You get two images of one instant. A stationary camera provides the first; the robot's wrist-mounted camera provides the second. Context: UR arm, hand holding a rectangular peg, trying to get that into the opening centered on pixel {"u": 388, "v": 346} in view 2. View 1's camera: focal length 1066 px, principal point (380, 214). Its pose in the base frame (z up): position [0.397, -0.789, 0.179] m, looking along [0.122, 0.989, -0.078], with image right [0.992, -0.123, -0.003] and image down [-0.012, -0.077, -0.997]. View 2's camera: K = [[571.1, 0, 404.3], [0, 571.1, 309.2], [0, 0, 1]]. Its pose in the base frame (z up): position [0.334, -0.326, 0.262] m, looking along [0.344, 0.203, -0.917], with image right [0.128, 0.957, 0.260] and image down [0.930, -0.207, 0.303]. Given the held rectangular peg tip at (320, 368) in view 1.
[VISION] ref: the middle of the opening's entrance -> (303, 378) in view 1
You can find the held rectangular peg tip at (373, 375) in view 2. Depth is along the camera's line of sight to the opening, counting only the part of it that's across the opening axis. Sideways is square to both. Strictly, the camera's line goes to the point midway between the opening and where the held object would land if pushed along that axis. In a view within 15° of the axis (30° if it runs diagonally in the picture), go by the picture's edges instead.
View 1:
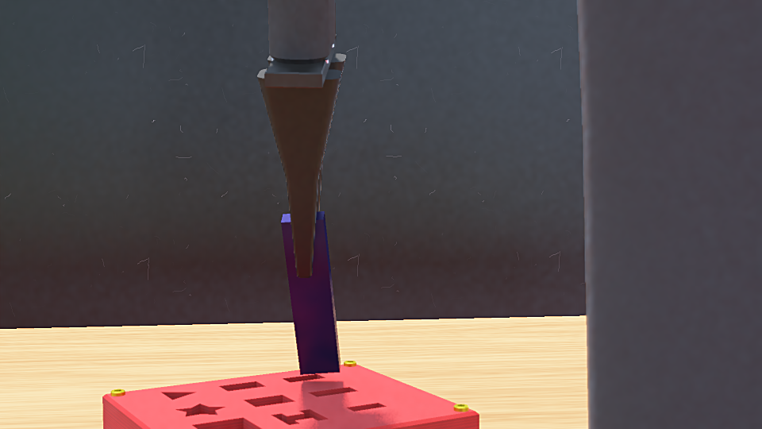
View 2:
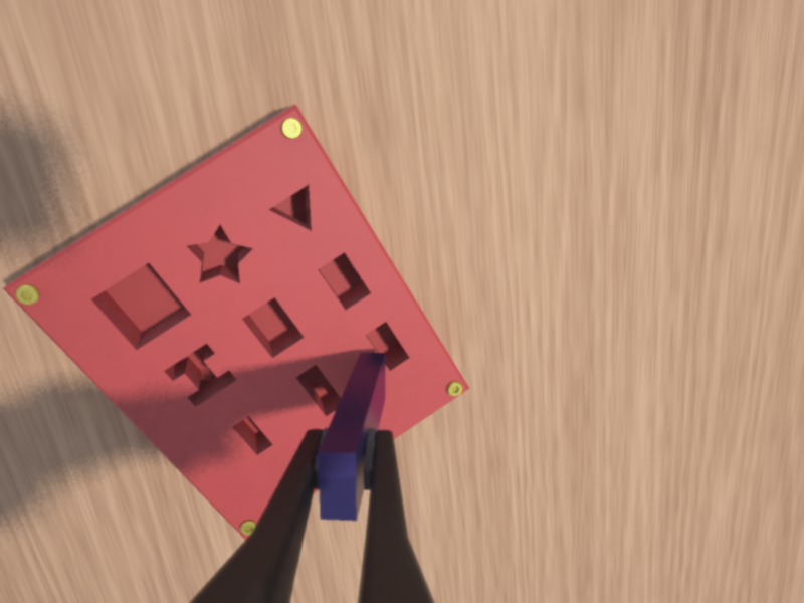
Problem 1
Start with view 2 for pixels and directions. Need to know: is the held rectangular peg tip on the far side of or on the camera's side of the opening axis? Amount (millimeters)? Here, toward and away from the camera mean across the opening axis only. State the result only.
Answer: Far side, 4 mm
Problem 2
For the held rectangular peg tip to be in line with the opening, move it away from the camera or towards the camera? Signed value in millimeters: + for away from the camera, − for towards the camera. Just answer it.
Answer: -4
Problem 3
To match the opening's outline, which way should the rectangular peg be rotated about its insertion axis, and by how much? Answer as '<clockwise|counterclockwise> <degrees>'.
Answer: counterclockwise 31
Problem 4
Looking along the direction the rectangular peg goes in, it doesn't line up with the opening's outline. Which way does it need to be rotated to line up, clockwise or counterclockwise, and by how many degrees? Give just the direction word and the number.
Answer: counterclockwise 31
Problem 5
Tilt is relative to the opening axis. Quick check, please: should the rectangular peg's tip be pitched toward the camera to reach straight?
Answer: Yes
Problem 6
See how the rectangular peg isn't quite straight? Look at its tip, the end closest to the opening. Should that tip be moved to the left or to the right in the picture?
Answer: Left
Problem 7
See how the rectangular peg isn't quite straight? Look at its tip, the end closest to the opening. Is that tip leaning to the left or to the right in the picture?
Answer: Right
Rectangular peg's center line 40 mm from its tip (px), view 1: (311, 292)
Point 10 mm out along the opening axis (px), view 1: (303, 357)
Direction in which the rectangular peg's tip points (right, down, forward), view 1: [0.08, 0.92, 0.39]
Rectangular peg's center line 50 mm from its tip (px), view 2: (353, 436)
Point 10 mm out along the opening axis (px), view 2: (394, 356)
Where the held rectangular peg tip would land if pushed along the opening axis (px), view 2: (369, 368)
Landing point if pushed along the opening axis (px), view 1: (320, 381)
